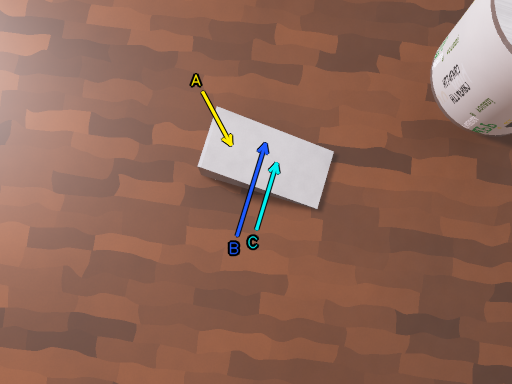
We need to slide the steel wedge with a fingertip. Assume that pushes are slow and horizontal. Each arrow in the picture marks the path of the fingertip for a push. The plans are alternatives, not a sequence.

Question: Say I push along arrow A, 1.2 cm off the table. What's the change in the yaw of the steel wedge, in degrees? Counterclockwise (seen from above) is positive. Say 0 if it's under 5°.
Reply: 8

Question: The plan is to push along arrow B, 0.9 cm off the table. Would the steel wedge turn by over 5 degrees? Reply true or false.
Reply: true
